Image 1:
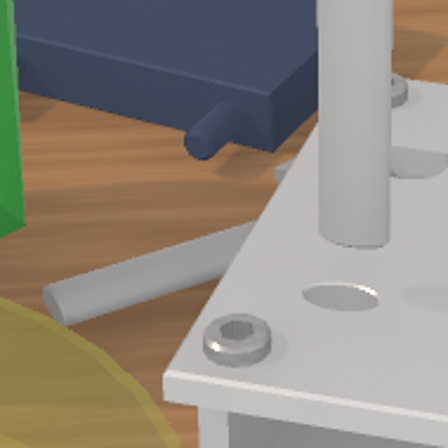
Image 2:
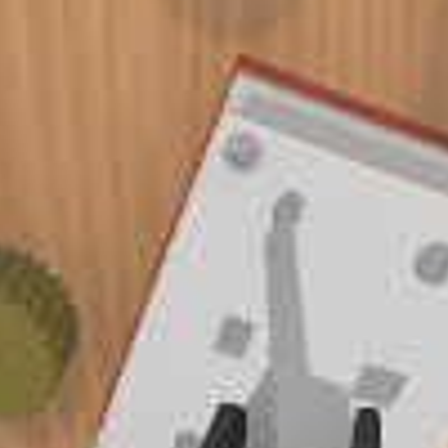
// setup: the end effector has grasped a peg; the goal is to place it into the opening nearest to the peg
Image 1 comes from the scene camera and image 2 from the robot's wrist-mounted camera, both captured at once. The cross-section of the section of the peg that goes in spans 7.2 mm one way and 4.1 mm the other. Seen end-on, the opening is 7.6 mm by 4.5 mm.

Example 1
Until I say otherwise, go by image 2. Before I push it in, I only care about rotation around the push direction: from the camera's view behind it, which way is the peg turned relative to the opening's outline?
Clockwise
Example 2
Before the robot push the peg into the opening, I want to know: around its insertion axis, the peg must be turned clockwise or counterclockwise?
Counterclockwise
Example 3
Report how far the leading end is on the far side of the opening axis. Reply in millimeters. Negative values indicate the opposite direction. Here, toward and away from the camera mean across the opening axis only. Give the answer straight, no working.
1.3
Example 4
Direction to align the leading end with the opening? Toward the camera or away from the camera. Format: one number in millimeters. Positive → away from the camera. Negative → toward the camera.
-1.3
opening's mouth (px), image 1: [341, 296]
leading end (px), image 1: [354, 239]
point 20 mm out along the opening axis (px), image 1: [340, 120]
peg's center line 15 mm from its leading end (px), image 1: [354, 98]
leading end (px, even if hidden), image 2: [279, 234]
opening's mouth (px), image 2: [287, 210]
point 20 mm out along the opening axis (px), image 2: [280, 263]
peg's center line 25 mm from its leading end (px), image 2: [284, 309]
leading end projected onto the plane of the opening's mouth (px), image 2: [282, 216]
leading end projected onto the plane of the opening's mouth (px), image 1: [354, 301]
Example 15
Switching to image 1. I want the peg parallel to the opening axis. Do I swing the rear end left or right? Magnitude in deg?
0°
